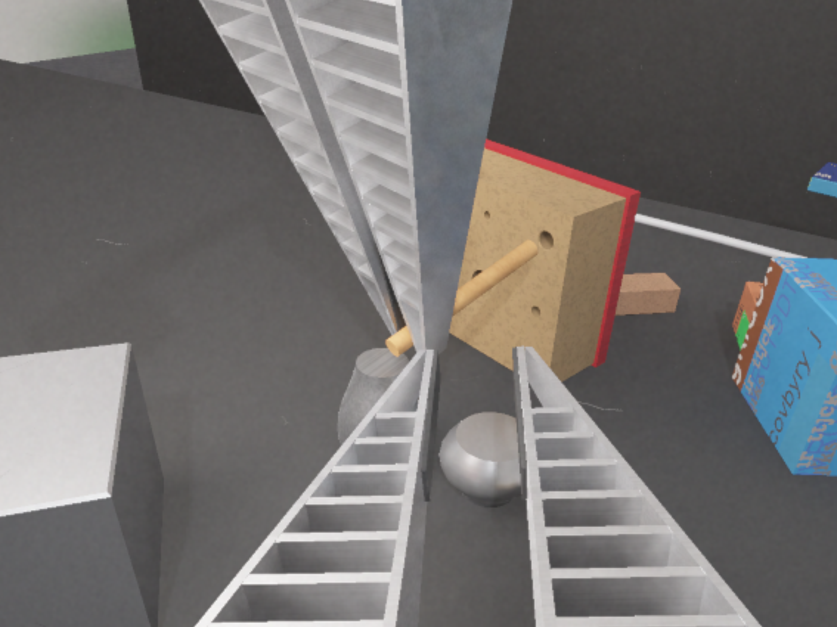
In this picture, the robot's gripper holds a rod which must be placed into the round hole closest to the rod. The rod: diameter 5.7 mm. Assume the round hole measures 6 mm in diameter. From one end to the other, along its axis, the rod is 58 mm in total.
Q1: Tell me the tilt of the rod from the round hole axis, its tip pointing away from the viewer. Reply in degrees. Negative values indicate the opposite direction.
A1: -10

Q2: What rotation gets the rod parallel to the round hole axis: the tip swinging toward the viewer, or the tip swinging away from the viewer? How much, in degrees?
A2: Away, 10°

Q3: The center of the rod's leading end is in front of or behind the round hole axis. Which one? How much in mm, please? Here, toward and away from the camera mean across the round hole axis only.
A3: Behind, 0.2 mm

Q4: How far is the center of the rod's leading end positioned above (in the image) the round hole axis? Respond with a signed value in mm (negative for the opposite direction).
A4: -0.5

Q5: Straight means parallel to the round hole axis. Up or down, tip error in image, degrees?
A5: Up 12°

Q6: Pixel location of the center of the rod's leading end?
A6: [531, 247]

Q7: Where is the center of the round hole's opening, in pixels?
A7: [545, 240]

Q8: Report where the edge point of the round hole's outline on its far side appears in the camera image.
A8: [539, 243]

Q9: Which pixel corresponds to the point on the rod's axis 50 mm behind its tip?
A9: [412, 333]

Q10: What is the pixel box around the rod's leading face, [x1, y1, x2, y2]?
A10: [524, 239, 538, 255]

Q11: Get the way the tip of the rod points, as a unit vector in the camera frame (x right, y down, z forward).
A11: [0.72, -0.55, 0.43]

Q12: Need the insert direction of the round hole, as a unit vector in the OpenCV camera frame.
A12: [0.72, -0.33, 0.61]

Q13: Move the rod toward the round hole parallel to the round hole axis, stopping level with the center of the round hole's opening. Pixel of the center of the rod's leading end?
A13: [545, 242]

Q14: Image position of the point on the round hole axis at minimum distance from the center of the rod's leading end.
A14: [531, 246]

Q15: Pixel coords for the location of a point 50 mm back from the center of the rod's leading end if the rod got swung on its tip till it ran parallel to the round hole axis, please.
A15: [410, 293]

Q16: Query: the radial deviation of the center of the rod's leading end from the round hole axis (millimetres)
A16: 0.6 mm
